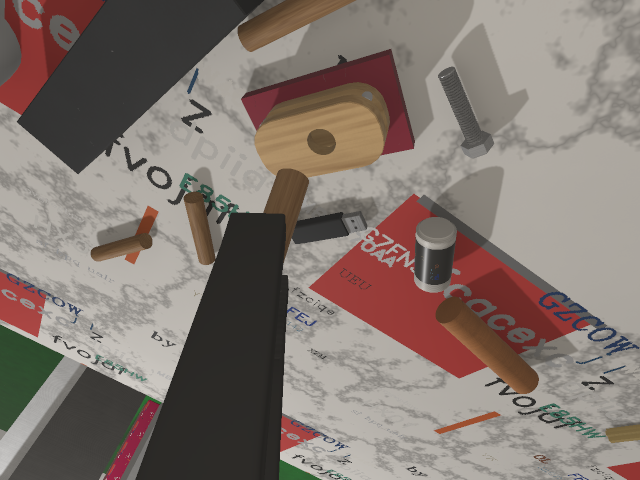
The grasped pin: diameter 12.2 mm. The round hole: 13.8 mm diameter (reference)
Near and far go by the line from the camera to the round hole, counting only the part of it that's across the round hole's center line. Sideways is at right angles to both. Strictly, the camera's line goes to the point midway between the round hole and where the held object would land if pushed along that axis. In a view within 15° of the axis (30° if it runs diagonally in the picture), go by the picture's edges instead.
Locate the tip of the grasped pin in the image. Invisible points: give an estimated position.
[293, 178]

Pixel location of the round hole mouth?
[321, 142]

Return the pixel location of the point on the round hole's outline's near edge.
[327, 130]

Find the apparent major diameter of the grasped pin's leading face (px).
33 px

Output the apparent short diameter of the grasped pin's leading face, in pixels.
17 px

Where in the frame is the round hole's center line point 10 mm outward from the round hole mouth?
[316, 153]

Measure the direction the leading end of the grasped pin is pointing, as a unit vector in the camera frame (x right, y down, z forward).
[0.25, -0.88, 0.40]

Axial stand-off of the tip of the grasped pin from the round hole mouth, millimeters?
46.7 mm

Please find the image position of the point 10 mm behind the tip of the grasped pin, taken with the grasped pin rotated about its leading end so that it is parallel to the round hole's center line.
[285, 194]

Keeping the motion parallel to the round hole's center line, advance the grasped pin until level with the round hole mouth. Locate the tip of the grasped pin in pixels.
[322, 118]

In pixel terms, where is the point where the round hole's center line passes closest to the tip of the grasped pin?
[293, 203]

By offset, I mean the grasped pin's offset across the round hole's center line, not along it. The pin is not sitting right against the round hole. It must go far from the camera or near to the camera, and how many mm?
Far from the camera, by 11.2 mm.

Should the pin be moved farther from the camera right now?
Yes

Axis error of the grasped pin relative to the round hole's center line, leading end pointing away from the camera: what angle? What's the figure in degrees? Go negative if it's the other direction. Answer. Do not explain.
-20

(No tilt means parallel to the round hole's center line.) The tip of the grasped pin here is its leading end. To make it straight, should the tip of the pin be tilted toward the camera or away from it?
The tip should be tilted 20° away from the camera.
